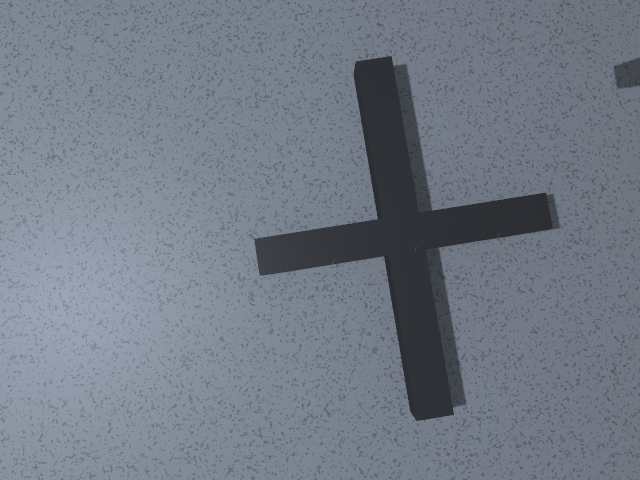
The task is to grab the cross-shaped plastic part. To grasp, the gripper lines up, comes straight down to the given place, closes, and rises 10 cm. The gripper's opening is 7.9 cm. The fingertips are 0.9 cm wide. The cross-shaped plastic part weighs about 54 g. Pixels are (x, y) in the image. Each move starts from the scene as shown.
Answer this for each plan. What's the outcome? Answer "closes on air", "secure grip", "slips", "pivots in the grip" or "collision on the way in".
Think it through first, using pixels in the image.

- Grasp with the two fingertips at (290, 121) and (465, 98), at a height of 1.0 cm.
Way in: clear.
The fingers overlap it by 0.4 cm from their tips.
Width at the pads: 1.5 cm
Once gripped, the pads press on it head-on.
Weight: about 54 g
Center of mass: (400, 235), 5.7 cm horizontally from the middle of where it's gripped
The pads can hold that.
Answer: secure grip

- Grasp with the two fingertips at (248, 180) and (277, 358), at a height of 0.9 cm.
Way in: clear.
The fingers overlap it by 0.5 cm from their tips.
Width at the pads: 1.5 cm
Once gripped, the pads press on it head-on.
Weight: about 54 g
Center of mass: (400, 235), 6.2 cm horizontally from the middle of where it's gripped
The pads can hold that.
Answer: secure grip

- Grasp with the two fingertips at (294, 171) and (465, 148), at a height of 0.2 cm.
Way in: clear.
The fingers overlap it by 1.1 cm from their tips.
Width at the pads: 1.5 cm
Once gripped, the pads press on it head-on.
Weight: about 54 g
Center of mass: (400, 235), 3.6 cm horizontally from the middle of where it's gripped
The pads can hold that.
Answer: secure grip

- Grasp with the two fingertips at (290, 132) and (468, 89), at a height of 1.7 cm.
Way in: clear.
Between the pads: nothing. They close 0.3 cm short of it.
Answer: closes on air

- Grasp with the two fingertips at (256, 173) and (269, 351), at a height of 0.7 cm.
Way in: clear.
The fingers overlap it by 0.7 cm from their tips.
Width at the pads: 1.6 cm
Once gripped, the pads press on it head-on.
Weight: about 54 g
Center of mass: (400, 235), 6.2 cm horizontally from the middle of where it's gripped
The pads can hold that.
Answer: secure grip

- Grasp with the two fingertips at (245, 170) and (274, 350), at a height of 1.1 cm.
Way in: clear.
The fingers overlap it by 0.3 cm from their tips.
Width at the pads: 1.5 cm
Once gripped, the pads press on it head-on.
Weight: about 54 g
Center of mass: (400, 235), 6.2 cm horizontally from the middle of where it's gripped
The pads can hold that.
Answer: secure grip
